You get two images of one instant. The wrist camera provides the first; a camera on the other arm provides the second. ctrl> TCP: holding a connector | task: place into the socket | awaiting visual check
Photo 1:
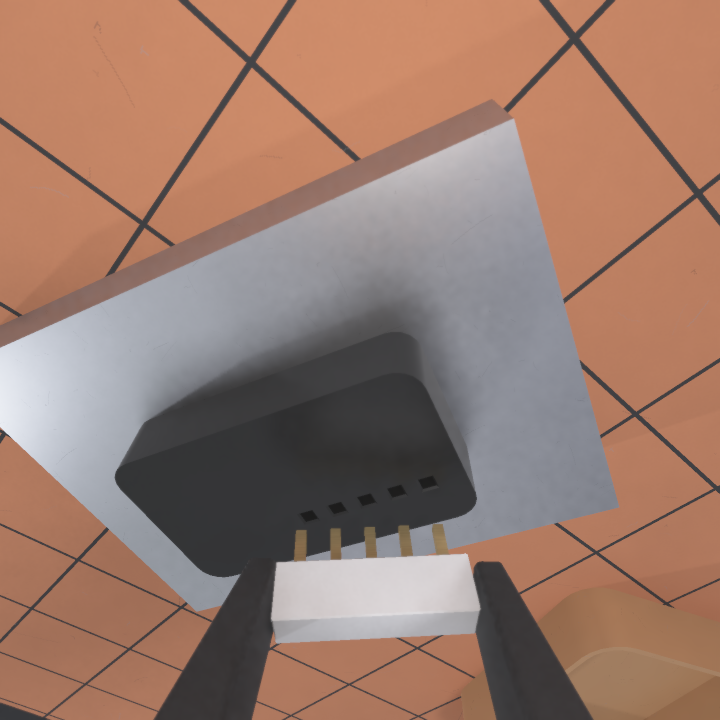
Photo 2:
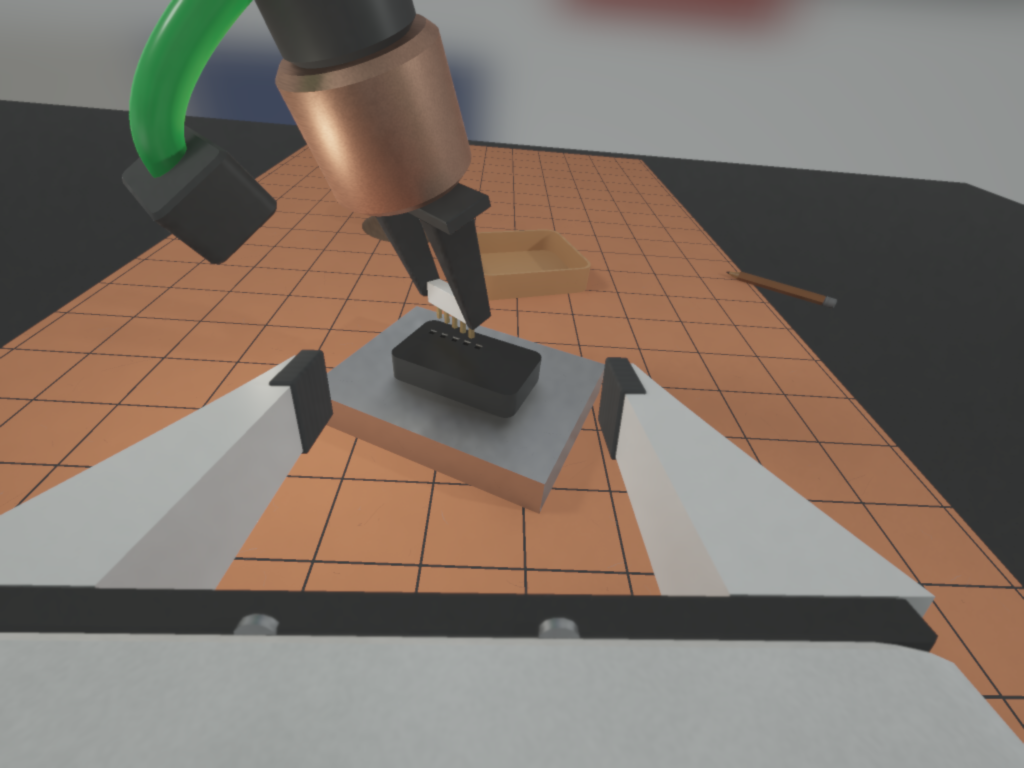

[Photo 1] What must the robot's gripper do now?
Swing the connector's rear end 4° left, pivoting on its leading end. Twist it 24° counterclockwise, as seen from its rear end. Move the connector 1.0 mm left and 1.1 mm closer to the camera. Then guide it straight in.
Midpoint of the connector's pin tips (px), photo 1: (369, 530)
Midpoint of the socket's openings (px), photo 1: (366, 501)
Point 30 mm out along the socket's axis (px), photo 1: (362, 618)
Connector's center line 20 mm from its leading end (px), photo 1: (375, 611)
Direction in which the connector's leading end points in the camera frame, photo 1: [-0.04, -0.57, 0.82]
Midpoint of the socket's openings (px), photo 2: (454, 339)
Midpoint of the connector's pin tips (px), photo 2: (454, 327)
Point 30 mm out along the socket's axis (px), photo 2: (454, 295)
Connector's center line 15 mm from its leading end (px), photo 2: (454, 304)
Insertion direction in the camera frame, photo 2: [-0.08, 0.78, 0.62]
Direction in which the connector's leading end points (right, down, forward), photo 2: [-0.04, 0.83, 0.56]
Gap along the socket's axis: 7.8 mm
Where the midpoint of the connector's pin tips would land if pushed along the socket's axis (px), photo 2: (454, 338)
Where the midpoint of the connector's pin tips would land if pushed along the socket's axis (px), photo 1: (370, 504)
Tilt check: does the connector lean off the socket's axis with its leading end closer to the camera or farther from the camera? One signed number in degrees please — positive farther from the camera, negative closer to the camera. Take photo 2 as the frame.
-4
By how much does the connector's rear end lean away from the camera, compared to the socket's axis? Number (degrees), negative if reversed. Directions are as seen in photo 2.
4
